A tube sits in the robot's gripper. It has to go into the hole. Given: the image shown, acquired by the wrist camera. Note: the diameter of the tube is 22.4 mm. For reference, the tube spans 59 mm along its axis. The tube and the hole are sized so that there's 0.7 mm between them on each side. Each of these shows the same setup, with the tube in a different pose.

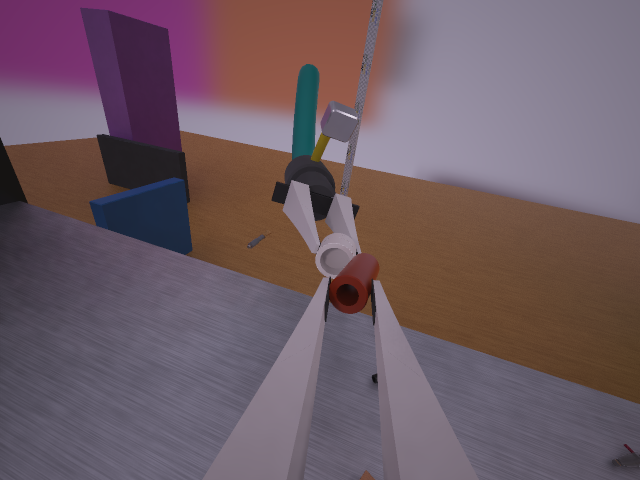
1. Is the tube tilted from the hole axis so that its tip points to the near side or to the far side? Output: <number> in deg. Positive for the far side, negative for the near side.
10
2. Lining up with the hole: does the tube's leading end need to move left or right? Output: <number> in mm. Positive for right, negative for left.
-23.0
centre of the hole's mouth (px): [334, 261]
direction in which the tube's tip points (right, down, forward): [0.31, -0.16, 0.94]

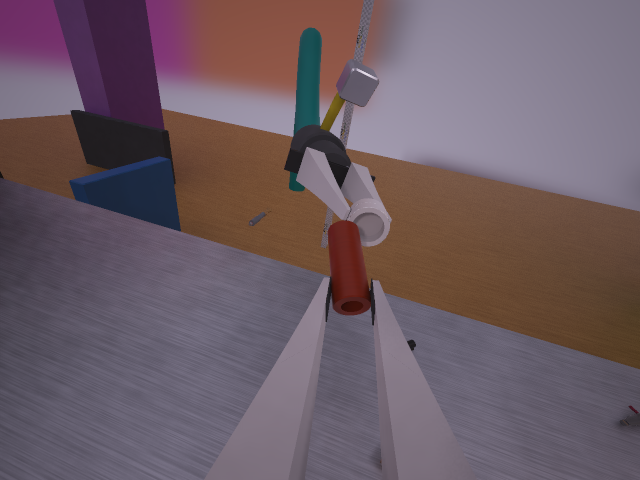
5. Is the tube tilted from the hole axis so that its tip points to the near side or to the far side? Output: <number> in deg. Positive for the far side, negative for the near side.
-23
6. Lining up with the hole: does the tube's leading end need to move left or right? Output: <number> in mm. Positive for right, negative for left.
17.8
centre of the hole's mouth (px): [368, 227]
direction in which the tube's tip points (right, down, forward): [-0.03, -0.73, 0.68]

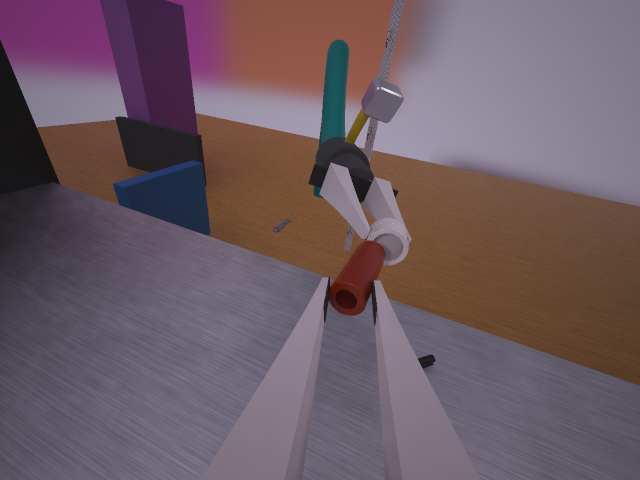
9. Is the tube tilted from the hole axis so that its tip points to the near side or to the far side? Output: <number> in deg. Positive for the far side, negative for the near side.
1
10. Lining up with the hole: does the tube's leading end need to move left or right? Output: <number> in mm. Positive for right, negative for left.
11.8
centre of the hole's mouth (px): [387, 247]
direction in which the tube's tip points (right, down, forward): [0.39, -0.38, 0.84]

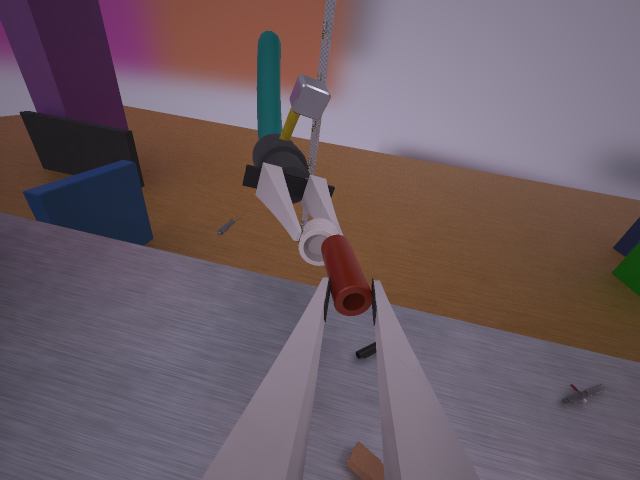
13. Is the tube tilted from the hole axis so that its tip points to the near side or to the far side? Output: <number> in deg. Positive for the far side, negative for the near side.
-3
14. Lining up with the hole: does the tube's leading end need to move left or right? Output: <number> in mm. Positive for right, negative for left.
-12.8
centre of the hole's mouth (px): [318, 248]
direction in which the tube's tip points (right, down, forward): [-0.12, -0.48, 0.87]
